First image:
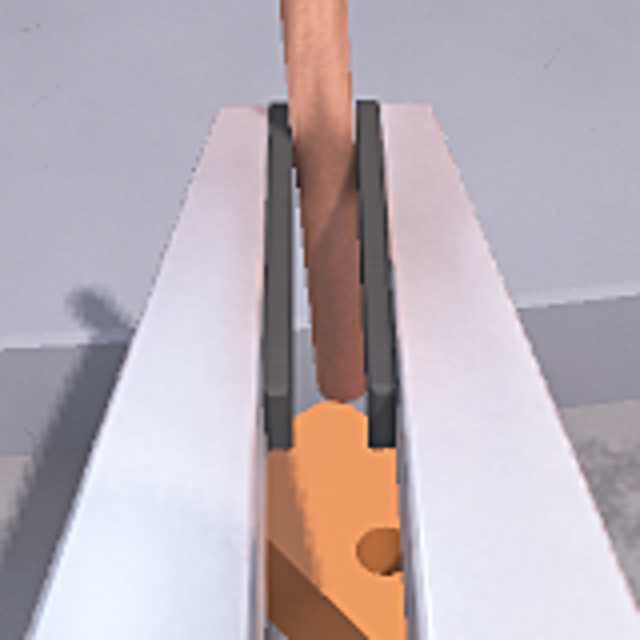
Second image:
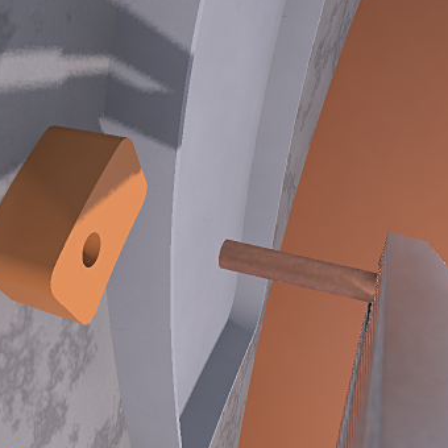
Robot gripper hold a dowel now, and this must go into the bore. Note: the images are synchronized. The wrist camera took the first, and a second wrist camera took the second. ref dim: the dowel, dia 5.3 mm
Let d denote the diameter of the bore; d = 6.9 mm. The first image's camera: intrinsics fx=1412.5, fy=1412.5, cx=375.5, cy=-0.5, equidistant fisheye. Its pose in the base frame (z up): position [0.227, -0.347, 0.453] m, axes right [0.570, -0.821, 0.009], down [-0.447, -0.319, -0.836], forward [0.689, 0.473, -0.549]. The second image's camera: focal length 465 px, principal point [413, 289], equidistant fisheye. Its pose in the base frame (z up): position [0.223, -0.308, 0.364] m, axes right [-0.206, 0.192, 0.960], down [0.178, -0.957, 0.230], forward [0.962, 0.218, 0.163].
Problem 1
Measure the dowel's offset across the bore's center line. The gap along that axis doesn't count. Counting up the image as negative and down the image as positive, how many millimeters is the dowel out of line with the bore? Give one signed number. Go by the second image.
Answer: -5.3 mm
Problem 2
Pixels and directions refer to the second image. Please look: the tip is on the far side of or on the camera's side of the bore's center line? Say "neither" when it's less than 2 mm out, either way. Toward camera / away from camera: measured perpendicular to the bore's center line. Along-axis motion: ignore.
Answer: neither
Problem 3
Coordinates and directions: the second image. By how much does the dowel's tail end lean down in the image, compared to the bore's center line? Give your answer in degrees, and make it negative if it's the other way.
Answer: 0
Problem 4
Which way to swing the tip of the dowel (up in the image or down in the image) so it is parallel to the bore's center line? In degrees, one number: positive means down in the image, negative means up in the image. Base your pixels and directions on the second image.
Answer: 0
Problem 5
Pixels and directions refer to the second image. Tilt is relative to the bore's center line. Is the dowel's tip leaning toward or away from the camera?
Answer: It's leaning away from the camera.
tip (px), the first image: [343, 382]
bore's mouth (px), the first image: [385, 550]
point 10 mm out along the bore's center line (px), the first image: [386, 500]
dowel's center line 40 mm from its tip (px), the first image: [319, 87]
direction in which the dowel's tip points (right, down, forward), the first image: [0.03, 0.79, 0.61]
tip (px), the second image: [224, 253]
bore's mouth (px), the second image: [91, 249]
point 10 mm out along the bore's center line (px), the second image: [134, 261]
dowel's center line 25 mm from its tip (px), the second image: [359, 284]
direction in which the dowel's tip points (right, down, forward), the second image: [-0.97, -0.22, -0.08]
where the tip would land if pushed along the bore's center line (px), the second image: [98, 223]
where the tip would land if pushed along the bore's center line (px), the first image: [344, 534]
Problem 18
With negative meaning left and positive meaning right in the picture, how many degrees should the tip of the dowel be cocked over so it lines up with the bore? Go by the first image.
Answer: -2°
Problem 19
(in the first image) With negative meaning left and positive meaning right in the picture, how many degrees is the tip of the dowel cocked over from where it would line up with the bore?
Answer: 2°
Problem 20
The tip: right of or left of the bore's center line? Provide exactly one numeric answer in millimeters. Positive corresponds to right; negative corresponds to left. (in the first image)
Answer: -4.7
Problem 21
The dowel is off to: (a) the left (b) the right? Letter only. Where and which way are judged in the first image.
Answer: a
